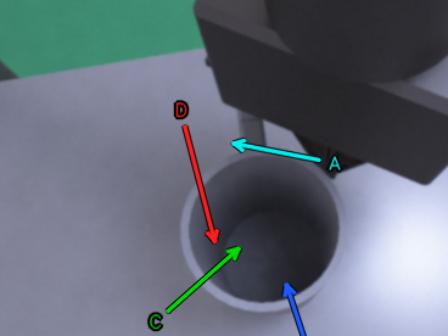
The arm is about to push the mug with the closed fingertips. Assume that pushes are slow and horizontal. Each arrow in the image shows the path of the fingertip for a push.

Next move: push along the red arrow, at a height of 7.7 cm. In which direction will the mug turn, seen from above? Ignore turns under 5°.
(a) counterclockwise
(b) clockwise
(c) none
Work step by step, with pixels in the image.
The push goes from (184, 126) to (214, 241).
In the image, it goes mostly down.
The center of mass is at (268, 236). Projected to the push's height, it's at (265, 225).
The push's line passes left of the center of mass.
Pushing down, left of the center of mass, turns it counterclockwise.
Answer: a
